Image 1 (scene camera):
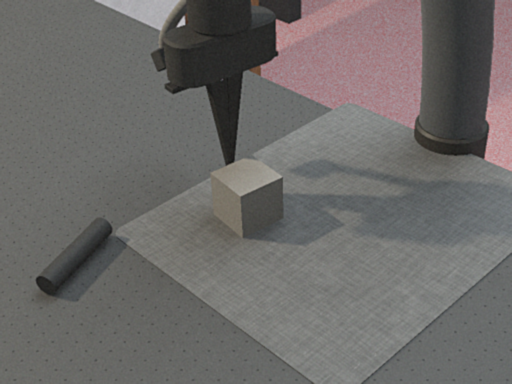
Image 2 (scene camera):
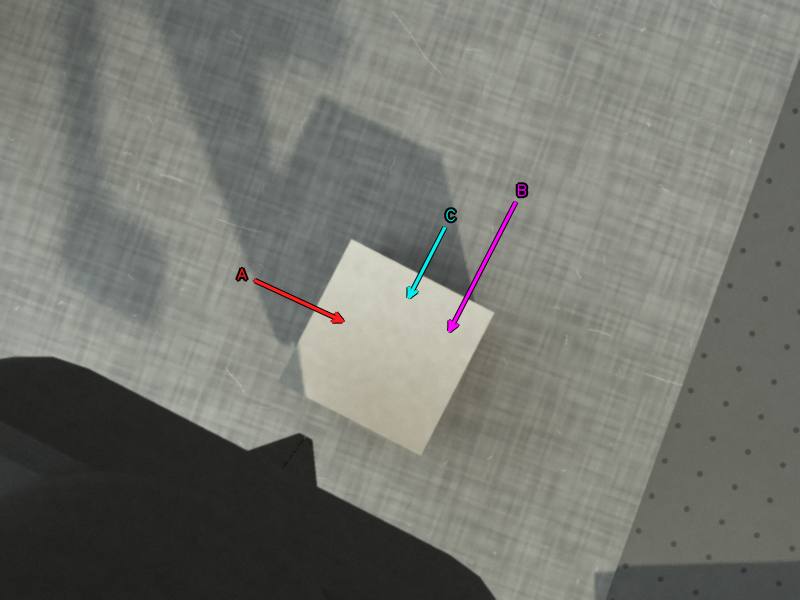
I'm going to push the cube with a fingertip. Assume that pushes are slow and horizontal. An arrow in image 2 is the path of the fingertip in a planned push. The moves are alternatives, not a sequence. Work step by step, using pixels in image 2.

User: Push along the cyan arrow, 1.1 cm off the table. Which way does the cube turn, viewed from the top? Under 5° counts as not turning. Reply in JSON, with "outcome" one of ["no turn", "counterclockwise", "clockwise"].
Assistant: Center of mass: [387, 342]
Path: [444, 228] to [409, 296]
Looking along the push, its line passes 0.1 cm right of the center of mass.
That leaves almost no lever to turn it.
Answer: {"outcome": "no turn"}

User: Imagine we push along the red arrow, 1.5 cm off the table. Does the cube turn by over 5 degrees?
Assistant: Center of mass: [387, 342]
Path: [255, 280] to [341, 320]
The line of the push goes through the center of mass.
That leaves almost no lever to turn it.
Answer: No.
